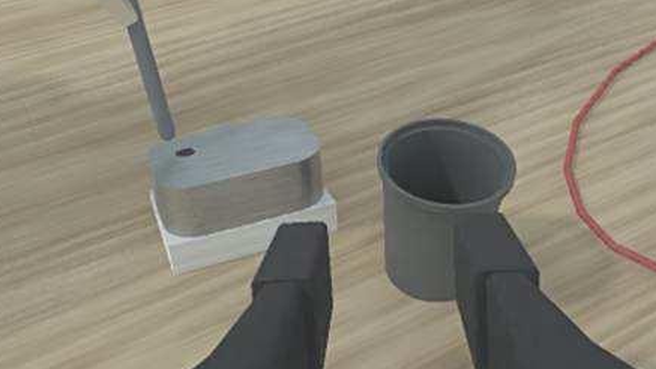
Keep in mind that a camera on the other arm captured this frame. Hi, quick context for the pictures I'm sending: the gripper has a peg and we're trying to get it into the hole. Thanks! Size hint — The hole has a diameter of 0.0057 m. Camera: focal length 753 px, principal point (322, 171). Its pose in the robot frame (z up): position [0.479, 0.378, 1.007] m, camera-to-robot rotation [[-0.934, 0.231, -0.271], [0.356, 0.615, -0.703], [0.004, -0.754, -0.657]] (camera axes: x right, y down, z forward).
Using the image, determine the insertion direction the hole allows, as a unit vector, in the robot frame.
[0.00, 0.21, -0.98]
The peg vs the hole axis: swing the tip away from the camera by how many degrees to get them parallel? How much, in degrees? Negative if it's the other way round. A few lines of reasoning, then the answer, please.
If it were straight, the peg would be seen about 64° from end-on
It's seen about 72° from end-on
Its tail end leans 72 - 64 = 8° away from the camera, so its tip points towards the camera
Final answer: 8
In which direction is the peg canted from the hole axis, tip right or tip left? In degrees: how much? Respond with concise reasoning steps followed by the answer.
Tip at (169, 140)
30 mm back along its center line: (140, 41)
If it were straight, that would be at (150, 42)
The difference has a component of 10.3 px left
At about 3.72 px/mm, that's 10.3 / 3.72 = 2.8 mm
Its tail end leans asin(2.8 / 30) = 5° that way, so its tip points right
Final answer: 5 degrees right
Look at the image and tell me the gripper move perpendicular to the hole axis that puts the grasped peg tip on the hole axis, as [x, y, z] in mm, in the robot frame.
[-3.8, 1.7, 0.3]
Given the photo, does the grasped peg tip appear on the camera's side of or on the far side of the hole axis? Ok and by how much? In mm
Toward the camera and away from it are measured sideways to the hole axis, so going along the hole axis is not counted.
1.3 mm to the far side
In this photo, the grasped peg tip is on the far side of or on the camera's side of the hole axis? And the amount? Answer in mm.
1.3 mm to the far side
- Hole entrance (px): (185, 151)
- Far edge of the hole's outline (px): (184, 147)
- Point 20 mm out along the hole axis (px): (174, 89)
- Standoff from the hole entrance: 4.0 mm
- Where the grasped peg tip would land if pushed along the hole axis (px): (171, 152)
